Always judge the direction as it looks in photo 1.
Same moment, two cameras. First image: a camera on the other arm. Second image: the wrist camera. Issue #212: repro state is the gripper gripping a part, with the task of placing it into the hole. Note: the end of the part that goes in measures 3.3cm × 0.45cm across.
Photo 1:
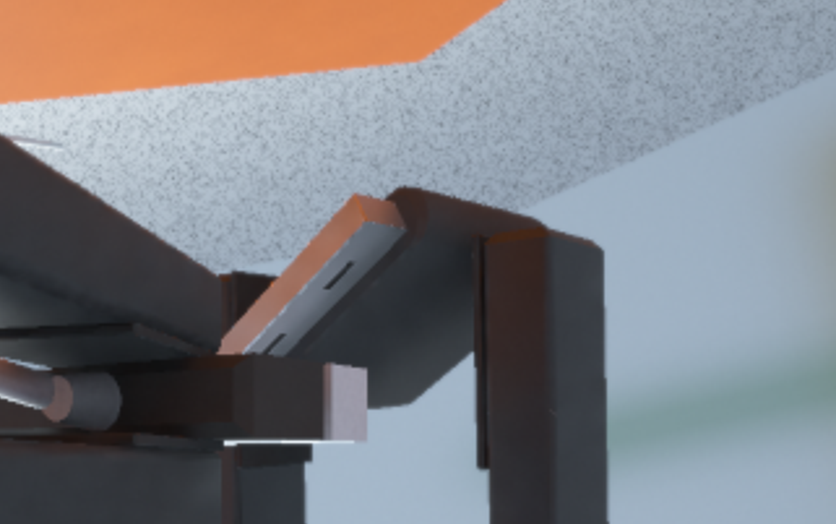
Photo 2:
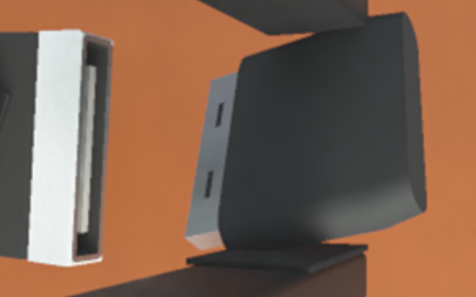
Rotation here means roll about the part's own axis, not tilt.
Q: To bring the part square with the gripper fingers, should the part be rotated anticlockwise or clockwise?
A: Clockwise
